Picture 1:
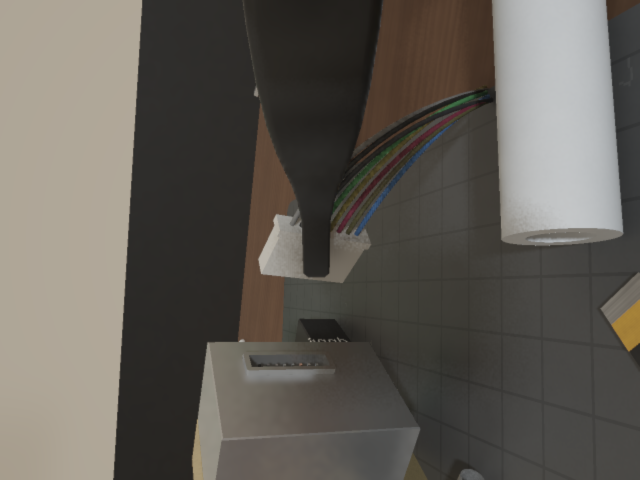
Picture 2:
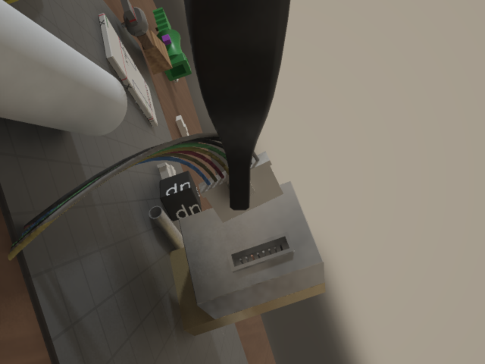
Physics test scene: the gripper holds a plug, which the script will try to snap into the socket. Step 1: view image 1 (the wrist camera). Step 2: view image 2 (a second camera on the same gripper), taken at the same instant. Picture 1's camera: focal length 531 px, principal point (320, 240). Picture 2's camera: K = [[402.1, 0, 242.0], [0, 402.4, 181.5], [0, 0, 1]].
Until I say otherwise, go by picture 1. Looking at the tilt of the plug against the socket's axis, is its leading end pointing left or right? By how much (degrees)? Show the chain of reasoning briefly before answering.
Leading end at (301, 272)
10 mm back along its center line: (315, 245)
If it were straight, that would be at (307, 237)
The difference has a component of 9.4 px right
At about 3.98 px/mm, that's 9.4 / 3.98 = 2.4 mm
Its rear end leans asin(2.4 / 10) = 14° that way, so its leading end points left
Answer: Left, 14°
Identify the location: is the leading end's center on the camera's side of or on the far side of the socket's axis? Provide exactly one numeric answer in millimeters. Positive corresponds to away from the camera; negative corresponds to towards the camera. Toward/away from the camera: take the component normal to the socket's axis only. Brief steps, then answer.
Picture 1: leading end at (301, 272), socket at (289, 360)
Picture 2: leading end at (251, 204), socket at (260, 251)
Let g be the gap along the axis, d the offset away from picture 1's camera, and s the offset to the right in picture 1
s ≈ -1.7 mm
In picture 1 it looks 22.5 mm out along the axis: 0.81 g + 0.58 d = 22.5
In picture 2 it looks 15.7 mm out along the axis: 0.36 g - 0.84 d + 0.39 s = 15.7
Solving: g = 31.9 mm, d = -5.8 mm
Answer: -5.8
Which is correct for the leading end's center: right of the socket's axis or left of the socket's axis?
Left
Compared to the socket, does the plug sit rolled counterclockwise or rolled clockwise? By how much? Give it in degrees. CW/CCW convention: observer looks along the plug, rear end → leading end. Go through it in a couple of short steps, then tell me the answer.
Across its leading end, its midline runs from (259, 267) to (339, 276)
Matched to the socket, that would run from (259, 265) to (340, 278)
So it's rolled about 3° counterclockwise
Answer: Counterclockwise, 3°
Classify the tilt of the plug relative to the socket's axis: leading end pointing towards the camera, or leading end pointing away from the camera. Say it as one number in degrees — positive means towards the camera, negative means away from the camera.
-17
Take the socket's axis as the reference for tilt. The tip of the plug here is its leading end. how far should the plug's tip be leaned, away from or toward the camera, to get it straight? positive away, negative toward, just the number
-17°
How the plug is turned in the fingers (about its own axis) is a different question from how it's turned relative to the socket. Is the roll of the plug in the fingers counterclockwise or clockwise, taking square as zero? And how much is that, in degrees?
Counterclockwise, 13°
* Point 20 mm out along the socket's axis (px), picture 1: (301, 301)
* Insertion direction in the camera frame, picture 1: [-0.19, 0.91, 0.38]
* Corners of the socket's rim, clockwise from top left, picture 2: (230, 254), (285, 236), (289, 248), (234, 266)
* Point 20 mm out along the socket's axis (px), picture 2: (251, 232)
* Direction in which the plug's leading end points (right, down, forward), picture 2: [0.39, 0.69, 0.61]
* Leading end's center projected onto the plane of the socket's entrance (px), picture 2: (264, 238)
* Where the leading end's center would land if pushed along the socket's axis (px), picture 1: (281, 371)
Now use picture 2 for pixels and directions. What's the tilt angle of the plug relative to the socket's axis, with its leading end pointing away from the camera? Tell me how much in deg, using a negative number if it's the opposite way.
-21
